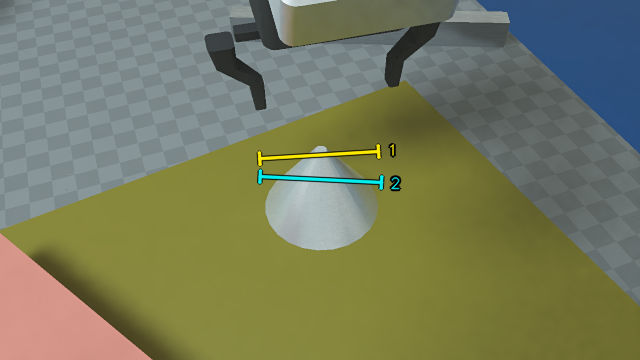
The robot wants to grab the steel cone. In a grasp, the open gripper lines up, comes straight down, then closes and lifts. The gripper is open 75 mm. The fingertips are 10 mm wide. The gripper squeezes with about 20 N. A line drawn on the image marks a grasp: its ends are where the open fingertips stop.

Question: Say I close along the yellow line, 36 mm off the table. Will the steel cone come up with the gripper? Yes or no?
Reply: No
